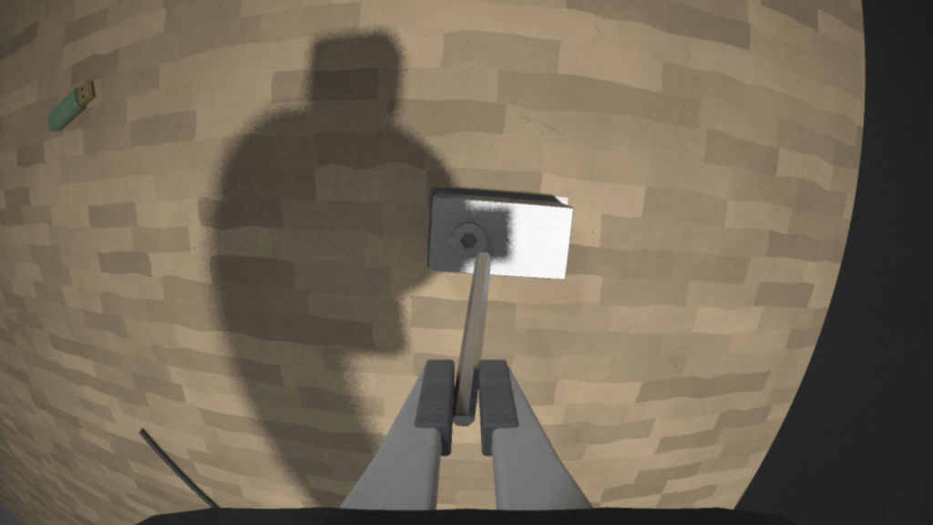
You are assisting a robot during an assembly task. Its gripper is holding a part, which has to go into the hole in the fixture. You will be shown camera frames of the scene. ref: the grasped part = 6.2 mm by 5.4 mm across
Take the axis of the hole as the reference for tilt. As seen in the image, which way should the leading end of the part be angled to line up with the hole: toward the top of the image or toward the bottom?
bottom
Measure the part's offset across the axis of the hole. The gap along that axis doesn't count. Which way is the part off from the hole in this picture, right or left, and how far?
Right, 5.6 mm
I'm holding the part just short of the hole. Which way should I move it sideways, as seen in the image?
Left.
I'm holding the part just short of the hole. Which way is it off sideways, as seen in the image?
Right.
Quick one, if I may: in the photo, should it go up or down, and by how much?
Up, 4.7 mm
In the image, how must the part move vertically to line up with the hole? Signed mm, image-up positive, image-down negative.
+4.7 mm
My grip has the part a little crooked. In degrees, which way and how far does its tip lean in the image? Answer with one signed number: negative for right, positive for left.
-5.9°
